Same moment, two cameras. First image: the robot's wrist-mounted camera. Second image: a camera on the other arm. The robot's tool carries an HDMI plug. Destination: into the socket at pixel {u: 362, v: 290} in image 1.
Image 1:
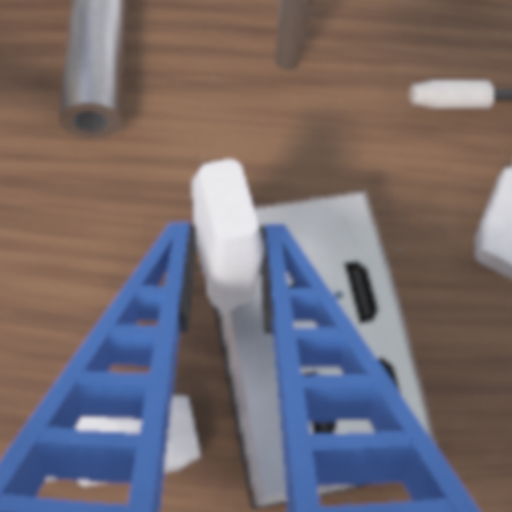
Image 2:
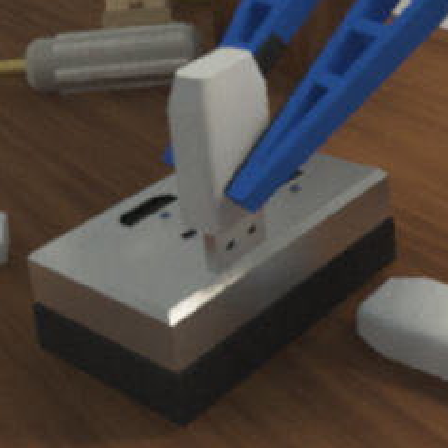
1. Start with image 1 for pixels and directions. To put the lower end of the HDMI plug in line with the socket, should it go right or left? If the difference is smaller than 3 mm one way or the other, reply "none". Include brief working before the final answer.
Tip at [224, 280], socket at [362, 290]
Gap along the axis ≈ 2.7 mm
Pushed straight in, it lands at [223, 284]
Its miss has a component of 134.0 px left
Scale that way ≈ 4.59 px/mm
Offset = 134.0 / 4.59 = 29.2 mm
Answer: right
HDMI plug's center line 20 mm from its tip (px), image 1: [225, 241]
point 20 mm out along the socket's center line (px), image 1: [383, 255]
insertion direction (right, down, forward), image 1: [-0.03, 0.49, 0.87]
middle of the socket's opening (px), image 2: [146, 208]
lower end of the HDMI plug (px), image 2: [233, 254]
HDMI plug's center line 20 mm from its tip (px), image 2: [223, 154]
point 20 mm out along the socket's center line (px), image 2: [134, 119]
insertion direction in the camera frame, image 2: [0.11, 0.94, 0.32]
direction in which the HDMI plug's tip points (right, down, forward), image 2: [0.11, 0.94, 0.32]
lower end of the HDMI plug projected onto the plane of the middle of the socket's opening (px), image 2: [234, 267]
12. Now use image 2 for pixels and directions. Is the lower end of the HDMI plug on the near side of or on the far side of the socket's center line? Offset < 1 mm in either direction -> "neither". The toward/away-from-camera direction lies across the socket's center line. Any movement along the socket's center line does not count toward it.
near side
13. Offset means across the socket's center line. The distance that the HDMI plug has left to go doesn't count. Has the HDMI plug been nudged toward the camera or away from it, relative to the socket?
Toward it
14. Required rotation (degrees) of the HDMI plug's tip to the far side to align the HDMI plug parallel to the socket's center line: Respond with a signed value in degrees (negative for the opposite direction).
0
